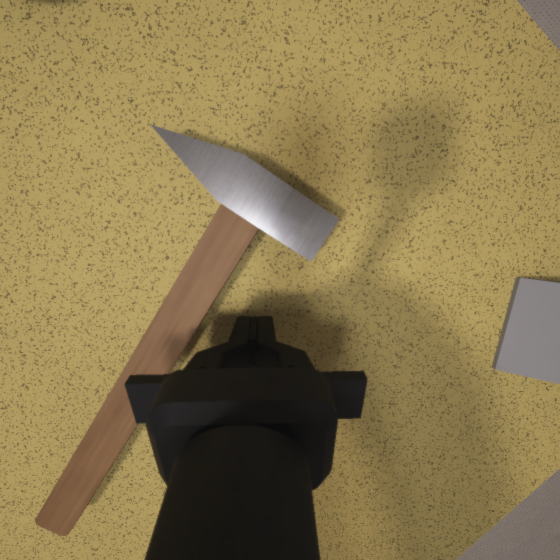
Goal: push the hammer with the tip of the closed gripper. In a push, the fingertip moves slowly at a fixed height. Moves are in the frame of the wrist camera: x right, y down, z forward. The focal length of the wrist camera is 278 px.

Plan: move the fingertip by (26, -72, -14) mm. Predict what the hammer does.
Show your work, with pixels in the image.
The push goes from (255, 330) to (301, 198).
In the image, it goes mostly up.
The center of mass is at (241, 226).
The push's line passes right of the center of mass.
Pushing up, right of the center of mass, turns it counterclockwise.
Answer: It slides, and turns counterclockwise by about 35° (seen from above).

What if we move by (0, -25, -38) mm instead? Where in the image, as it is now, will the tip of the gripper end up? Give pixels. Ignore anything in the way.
(247, 288)

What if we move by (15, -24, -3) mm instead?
(281, 288)

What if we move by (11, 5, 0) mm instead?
(274, 338)

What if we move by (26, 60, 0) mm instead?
(299, 433)
